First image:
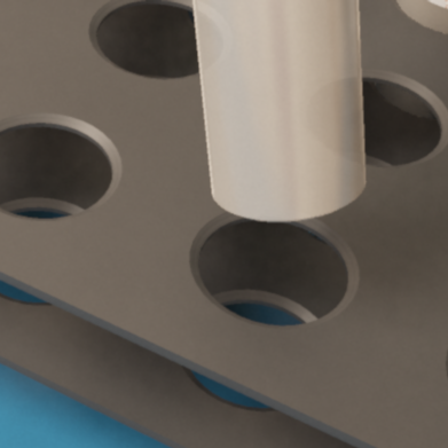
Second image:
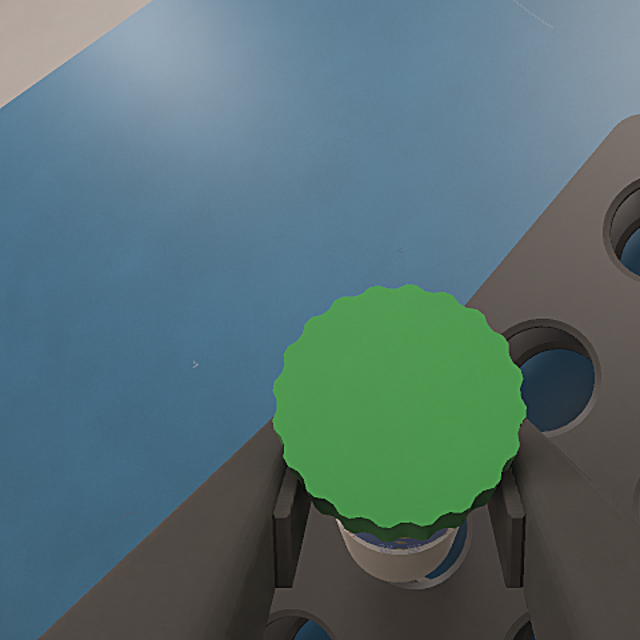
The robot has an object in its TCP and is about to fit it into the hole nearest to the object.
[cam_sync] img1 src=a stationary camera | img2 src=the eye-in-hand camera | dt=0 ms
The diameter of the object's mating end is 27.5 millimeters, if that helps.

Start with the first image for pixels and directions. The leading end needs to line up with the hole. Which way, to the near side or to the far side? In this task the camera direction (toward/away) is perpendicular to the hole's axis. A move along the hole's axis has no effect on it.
Near side
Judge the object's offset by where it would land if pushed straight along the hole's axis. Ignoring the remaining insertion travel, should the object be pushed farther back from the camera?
No.
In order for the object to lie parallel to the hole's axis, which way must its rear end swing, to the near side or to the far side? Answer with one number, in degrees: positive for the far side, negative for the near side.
-15
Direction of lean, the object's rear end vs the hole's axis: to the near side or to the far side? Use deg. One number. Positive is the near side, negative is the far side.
-15
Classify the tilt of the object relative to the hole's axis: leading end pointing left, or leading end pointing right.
Right
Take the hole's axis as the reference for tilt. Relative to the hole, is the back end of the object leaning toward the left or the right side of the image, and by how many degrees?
Toward the left side, 15 degrees
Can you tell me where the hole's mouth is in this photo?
(274, 264)
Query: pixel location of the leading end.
(288, 190)
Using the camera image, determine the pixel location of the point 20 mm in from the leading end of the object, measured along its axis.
(281, 88)
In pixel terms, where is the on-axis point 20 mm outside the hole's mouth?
(291, 188)
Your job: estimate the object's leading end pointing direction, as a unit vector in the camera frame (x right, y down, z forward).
[0.15, 0.86, 0.48]
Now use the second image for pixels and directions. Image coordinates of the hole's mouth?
(414, 525)
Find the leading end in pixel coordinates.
(399, 524)
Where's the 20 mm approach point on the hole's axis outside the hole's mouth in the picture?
(387, 521)
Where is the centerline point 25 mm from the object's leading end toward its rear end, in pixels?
(399, 505)
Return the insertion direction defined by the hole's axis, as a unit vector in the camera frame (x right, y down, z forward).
[0.34, 0.27, 0.90]
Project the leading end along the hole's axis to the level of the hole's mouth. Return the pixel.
(421, 528)
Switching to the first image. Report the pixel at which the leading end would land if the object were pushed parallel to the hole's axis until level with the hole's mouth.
(273, 256)
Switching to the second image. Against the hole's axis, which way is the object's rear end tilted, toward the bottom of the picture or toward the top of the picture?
Up
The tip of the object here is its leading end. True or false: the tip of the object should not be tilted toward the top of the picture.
False
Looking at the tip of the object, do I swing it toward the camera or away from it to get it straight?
Toward
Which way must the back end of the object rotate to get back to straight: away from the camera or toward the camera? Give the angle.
Away from the camera, 19°
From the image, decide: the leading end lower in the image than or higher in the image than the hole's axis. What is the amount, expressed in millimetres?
Lower, 0.3 mm
